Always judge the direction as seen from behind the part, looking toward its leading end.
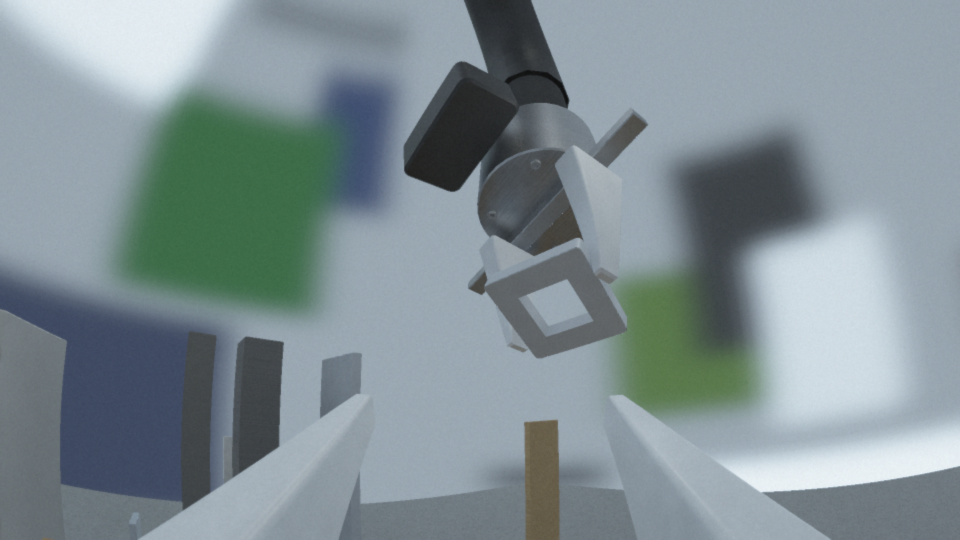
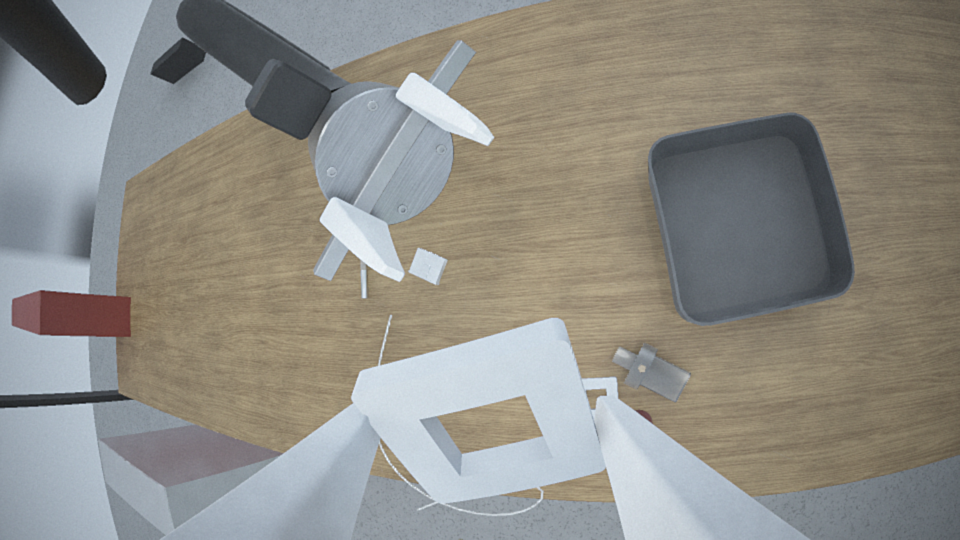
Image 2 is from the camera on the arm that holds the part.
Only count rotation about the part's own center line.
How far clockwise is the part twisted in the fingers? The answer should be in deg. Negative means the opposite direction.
-20
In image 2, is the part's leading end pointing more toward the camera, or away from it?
Away
